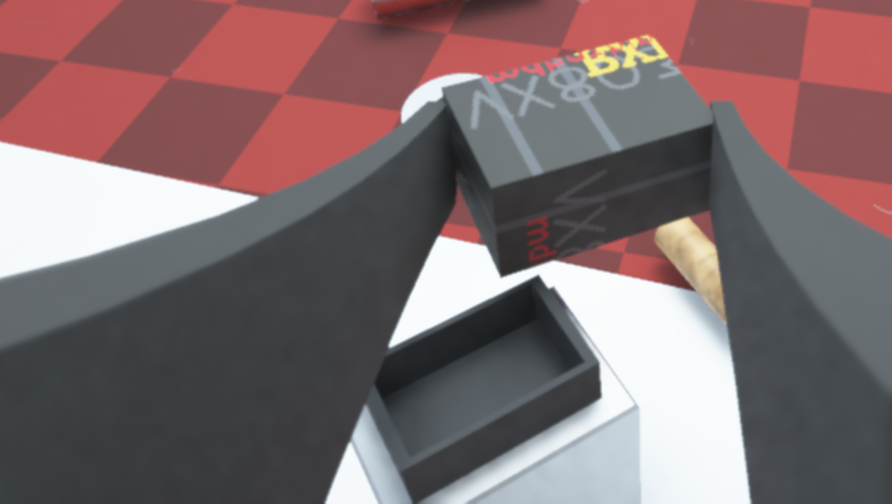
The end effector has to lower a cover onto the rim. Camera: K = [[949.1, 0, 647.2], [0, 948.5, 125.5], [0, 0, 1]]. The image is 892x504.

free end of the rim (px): (475, 364)
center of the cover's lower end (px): (580, 194)
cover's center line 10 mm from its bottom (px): (579, 146)
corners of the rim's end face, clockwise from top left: (350, 366), (538, 273), (600, 361), (400, 471)
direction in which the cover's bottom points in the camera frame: [-0.04, 0.76, 0.65]
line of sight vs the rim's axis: 33 degrees
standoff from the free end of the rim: 1 mm
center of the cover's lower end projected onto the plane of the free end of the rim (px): (580, 201)
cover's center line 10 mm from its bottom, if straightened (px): (576, 149)
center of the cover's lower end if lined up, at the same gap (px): (474, 358)
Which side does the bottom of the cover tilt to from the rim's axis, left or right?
left
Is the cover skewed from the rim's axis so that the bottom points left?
yes
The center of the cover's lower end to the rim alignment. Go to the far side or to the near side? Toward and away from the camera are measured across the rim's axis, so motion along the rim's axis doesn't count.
near side
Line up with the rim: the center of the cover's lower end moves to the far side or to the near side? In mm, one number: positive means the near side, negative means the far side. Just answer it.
26
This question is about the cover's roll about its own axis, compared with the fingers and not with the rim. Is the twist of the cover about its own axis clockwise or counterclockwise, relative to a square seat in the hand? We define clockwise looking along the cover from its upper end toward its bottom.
counterclockwise
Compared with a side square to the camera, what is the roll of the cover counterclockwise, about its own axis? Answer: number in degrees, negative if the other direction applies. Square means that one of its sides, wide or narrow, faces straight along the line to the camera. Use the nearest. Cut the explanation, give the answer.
22
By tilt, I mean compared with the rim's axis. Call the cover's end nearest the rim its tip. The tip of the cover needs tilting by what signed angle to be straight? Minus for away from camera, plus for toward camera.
-3°
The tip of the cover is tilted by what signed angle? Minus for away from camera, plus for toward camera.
+3°
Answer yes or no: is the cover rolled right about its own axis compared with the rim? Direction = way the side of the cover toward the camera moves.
no
